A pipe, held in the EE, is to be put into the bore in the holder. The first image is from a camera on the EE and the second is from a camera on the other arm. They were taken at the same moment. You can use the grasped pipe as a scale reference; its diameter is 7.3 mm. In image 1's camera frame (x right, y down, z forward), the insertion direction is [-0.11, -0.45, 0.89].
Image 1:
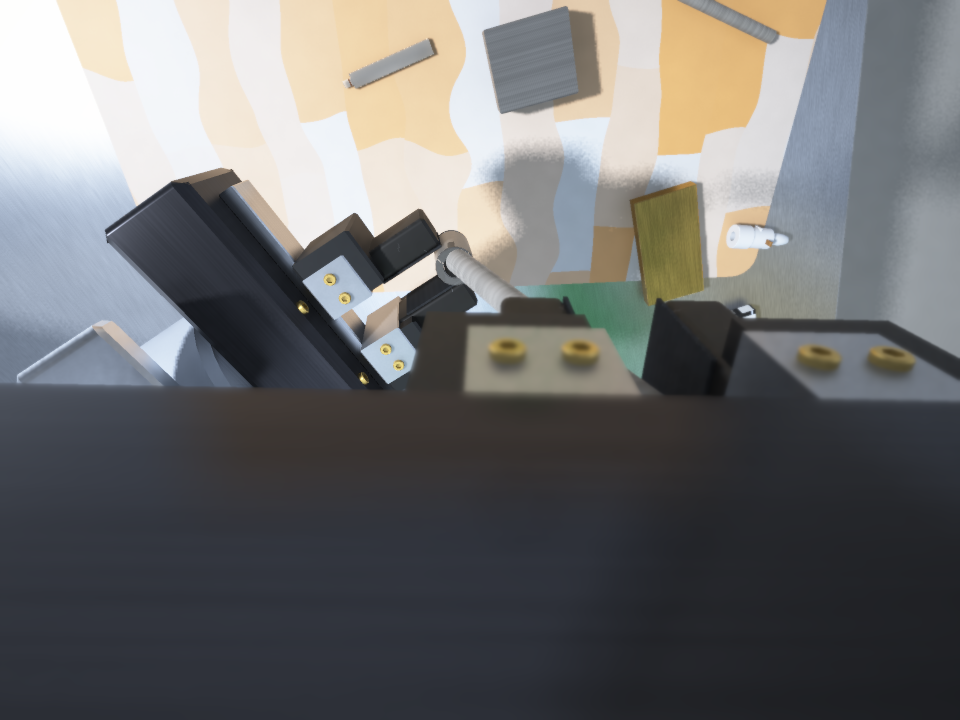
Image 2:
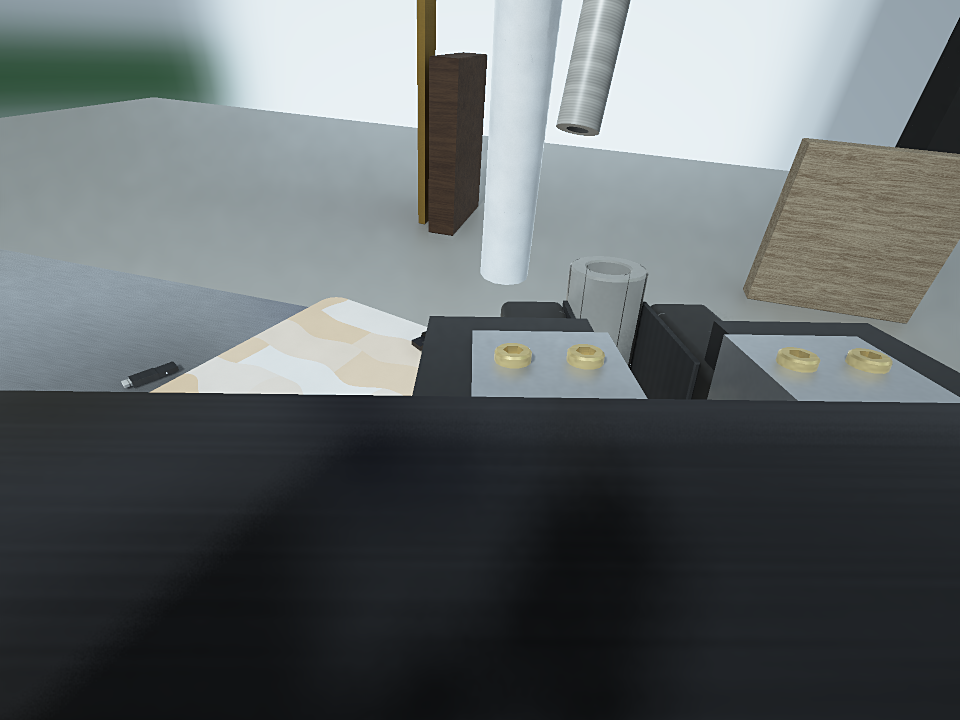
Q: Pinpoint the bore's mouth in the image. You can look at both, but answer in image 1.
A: (455, 266)
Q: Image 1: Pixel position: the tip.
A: (457, 261)
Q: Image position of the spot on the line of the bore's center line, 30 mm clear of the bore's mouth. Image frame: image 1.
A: (461, 297)
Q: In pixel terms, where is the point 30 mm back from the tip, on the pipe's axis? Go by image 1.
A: (500, 294)
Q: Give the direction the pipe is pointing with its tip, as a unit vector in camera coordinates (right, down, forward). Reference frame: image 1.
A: [-0.40, -0.43, 0.81]
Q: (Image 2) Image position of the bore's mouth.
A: (608, 267)
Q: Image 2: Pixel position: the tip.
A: (577, 129)
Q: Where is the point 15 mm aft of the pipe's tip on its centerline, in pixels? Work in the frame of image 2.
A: (600, 29)
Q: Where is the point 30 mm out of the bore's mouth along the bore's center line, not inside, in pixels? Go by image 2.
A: (638, 76)
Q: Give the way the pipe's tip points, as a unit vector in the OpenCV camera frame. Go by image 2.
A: [-0.19, 0.95, 0.23]
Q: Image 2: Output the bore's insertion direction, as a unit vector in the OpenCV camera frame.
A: [-0.03, 0.88, 0.47]
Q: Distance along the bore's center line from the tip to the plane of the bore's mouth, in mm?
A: 22 mm
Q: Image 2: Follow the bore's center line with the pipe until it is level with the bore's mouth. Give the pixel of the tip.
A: (563, 259)
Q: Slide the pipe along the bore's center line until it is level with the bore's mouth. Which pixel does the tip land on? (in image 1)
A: (453, 242)
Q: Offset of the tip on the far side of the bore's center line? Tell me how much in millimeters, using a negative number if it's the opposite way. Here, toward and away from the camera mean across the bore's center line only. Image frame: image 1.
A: -9
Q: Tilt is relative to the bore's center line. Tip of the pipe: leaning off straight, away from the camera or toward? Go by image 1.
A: Toward
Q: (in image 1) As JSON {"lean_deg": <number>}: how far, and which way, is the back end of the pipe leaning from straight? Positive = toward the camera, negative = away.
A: {"lean_deg": -4.3}
